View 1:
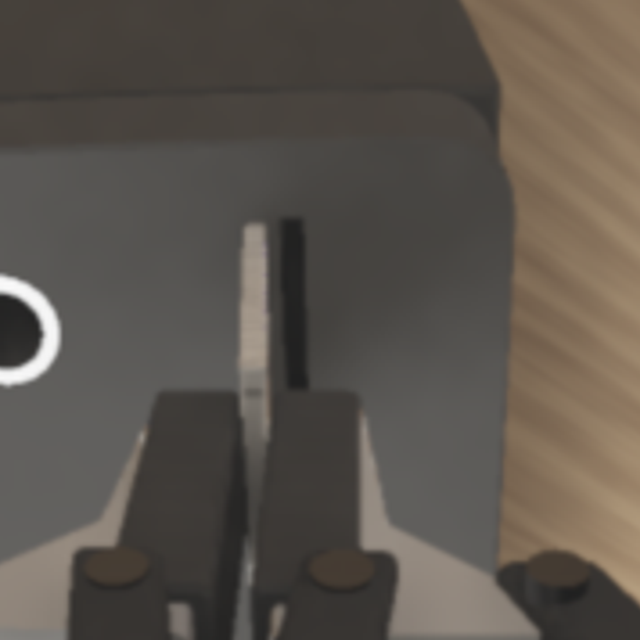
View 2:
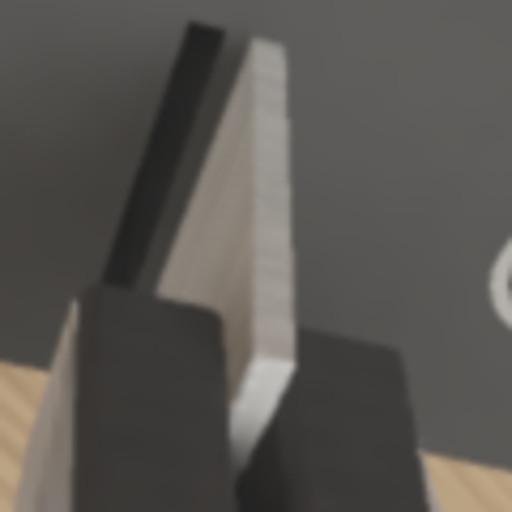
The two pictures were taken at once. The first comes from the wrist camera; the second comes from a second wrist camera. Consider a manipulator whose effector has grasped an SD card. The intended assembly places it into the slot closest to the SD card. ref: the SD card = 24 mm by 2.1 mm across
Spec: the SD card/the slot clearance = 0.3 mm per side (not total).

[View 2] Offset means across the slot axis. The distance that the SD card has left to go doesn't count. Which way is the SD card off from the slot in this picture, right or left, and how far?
Right, 3.9 mm

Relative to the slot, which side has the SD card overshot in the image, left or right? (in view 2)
Right

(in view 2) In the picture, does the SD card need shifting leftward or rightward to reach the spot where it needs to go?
It needs shifting leftward.

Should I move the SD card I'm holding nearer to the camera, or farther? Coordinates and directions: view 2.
I should move it nearer.

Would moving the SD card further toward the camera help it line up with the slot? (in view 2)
Yes

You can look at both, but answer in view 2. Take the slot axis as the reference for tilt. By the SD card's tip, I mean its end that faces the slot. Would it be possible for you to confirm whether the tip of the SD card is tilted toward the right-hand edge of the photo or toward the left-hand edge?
It is tilted toward the right-hand edge.

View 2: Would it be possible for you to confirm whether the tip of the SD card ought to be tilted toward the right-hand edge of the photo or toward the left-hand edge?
It ought to be tilted toward the left-hand edge.
